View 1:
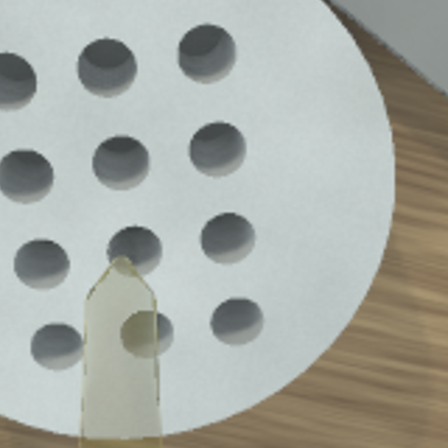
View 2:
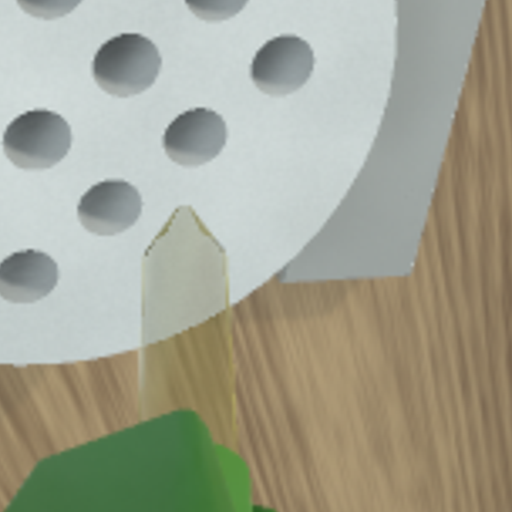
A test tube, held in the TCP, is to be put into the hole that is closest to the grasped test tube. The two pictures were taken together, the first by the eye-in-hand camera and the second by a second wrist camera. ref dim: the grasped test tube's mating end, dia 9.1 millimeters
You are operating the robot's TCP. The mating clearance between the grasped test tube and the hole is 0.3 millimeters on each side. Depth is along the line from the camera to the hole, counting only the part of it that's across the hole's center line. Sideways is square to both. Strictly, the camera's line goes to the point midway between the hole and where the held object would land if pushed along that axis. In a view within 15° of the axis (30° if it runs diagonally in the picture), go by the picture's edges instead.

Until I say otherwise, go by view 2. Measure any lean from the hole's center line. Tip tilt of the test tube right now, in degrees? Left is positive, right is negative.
-17°
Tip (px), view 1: (121, 262)
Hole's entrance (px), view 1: (121, 163)
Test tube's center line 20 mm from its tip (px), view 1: (120, 372)
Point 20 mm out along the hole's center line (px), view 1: (123, 204)
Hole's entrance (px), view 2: (126, 65)
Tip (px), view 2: (184, 212)
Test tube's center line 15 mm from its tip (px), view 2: (185, 308)
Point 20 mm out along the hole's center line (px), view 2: (163, 134)
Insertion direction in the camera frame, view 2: [-0.29, -0.49, 0.82]
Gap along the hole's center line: 37 mm
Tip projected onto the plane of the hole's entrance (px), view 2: (112, 70)
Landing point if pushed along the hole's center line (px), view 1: (118, 174)
